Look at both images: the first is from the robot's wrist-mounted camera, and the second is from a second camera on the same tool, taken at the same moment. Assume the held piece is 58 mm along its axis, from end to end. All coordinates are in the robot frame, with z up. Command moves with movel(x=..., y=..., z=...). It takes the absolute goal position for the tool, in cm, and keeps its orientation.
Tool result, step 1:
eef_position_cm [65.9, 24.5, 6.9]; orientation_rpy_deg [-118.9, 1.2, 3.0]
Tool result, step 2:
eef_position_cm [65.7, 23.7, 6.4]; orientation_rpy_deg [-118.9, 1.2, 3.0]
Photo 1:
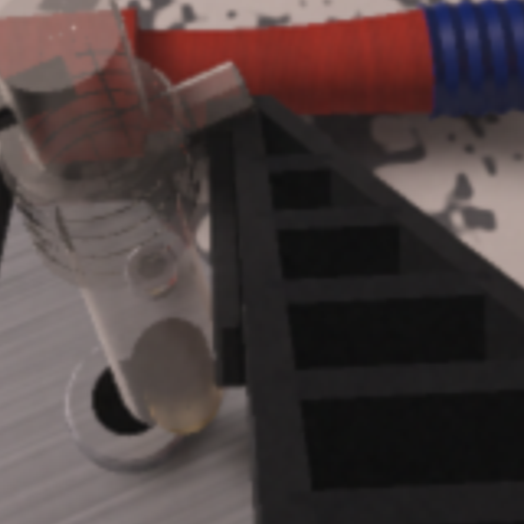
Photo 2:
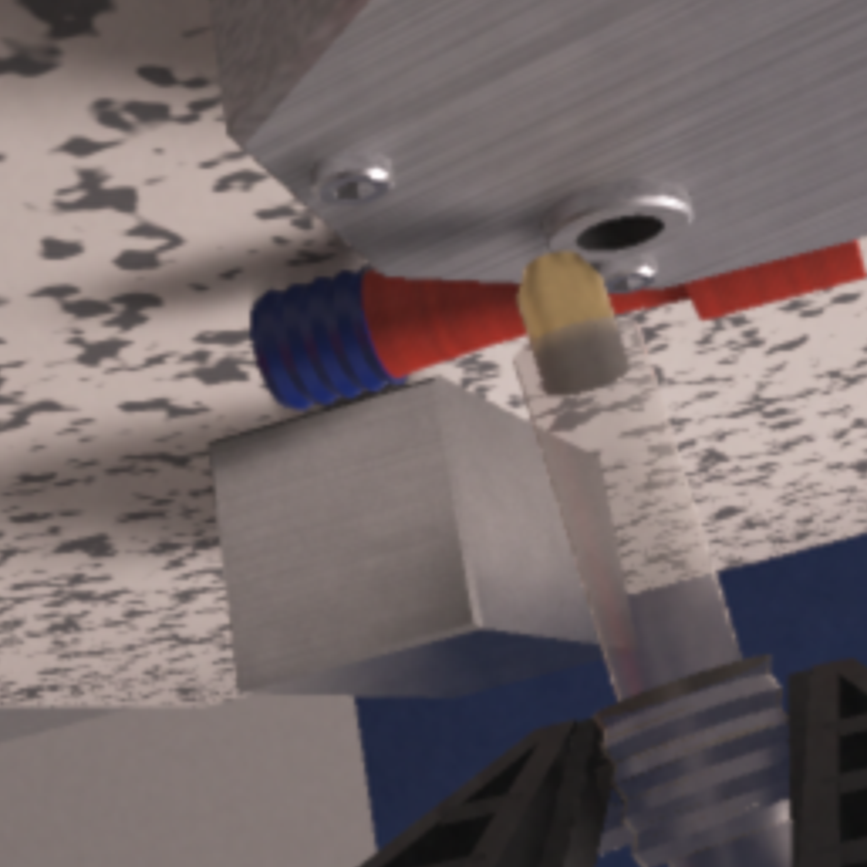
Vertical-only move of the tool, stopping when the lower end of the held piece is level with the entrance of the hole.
movel(x=65.7, y=23.7, z=6.2)

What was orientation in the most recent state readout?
[-118.9, 1.2, 3.0]

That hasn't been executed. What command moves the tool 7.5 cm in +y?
movel(x=65.7, y=31.2, z=6.4)
